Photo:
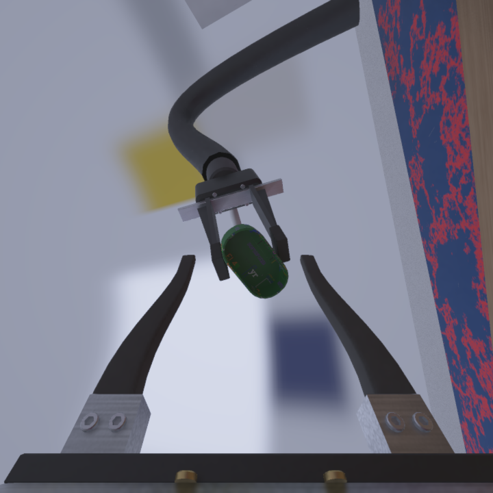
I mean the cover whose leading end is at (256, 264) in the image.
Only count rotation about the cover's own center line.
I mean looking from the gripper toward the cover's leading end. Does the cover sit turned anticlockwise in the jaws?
No
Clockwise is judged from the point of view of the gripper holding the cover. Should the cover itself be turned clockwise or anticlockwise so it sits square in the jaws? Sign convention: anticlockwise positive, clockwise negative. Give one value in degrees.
21
